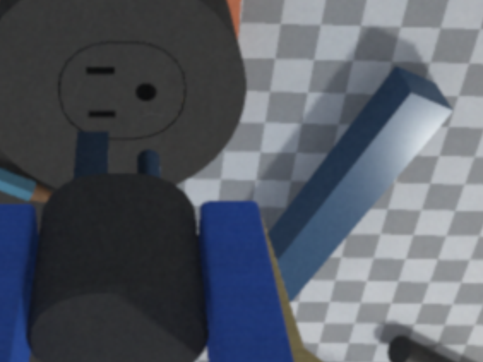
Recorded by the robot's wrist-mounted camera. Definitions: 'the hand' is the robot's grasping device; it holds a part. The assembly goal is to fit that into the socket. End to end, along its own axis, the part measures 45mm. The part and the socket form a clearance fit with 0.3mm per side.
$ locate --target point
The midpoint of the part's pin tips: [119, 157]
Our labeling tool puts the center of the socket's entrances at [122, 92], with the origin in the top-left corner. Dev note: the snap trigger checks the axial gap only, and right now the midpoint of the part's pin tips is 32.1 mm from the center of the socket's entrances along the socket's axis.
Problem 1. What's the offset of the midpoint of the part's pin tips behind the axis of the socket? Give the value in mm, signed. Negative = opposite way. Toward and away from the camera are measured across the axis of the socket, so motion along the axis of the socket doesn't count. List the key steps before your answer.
Tip at [119, 157], socket at [122, 92]
Gap along the axis ≈ 32.1 mm
Pushed straight in, it lands at [120, 74]
Its miss has a component of 17.9 px toward the viewer
Scale that way ≈ 3.47 px/mm
Offset = 17.9 / 3.47 = 5.2 mm
Answer: -5.2
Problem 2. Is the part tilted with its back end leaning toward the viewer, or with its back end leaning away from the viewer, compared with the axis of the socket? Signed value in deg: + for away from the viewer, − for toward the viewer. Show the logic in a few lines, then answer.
If it were straight, the part would be seen about 38° from end-on
It's seen about 40° from end-on
Its back end leans 40 - 38 = 2° away from the viewer, so its tip points toward the viewer
Answer: 2
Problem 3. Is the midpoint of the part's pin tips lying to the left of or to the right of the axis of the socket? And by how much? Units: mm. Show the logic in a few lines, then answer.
Tip at [119, 157], socket at [122, 92]
Gap along the axis ≈ 32.1 mm
Pushed straight in, it lands at [120, 74]
Its miss has a component of 1.6 px to the left
Scale that way ≈ 4.11 px/mm
Offset = 1.6 / 4.11 = 0.4 mm
Answer: left, 0.4 mm
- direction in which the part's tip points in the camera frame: [-0.01, -0.57, 0.82]
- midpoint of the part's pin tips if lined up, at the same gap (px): [121, 176]
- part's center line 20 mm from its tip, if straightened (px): [118, 225]
